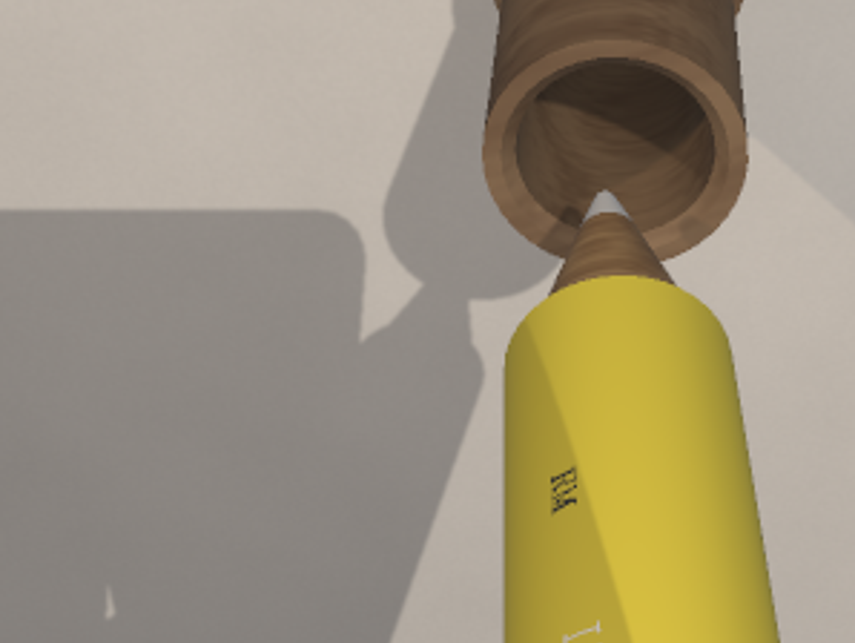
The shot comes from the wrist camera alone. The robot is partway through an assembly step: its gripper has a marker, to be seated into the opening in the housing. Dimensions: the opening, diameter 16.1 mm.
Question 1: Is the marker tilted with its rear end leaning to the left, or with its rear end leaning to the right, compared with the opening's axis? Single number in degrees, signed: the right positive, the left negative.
3

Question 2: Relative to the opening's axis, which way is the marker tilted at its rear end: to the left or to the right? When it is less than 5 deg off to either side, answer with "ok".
ok

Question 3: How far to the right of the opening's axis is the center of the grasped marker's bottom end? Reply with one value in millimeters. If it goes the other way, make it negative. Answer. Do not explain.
-0.8

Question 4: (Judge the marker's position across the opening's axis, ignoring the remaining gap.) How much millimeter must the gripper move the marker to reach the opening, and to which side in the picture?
0.8 mm to the right

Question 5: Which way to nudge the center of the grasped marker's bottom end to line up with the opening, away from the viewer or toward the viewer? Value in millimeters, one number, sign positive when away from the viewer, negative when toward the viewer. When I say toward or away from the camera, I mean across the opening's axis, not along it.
-0.2
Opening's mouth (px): (615, 159)
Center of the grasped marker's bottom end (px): (605, 199)
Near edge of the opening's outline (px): (617, 70)
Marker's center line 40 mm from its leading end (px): (634, 559)
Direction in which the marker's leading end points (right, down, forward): [-0.08, -0.57, 0.81]
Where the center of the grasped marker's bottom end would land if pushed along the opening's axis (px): (605, 161)
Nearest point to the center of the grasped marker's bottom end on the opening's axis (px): (614, 197)
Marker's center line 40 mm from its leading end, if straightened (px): (596, 559)
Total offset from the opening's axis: 0.8 mm
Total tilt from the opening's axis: 3 deg
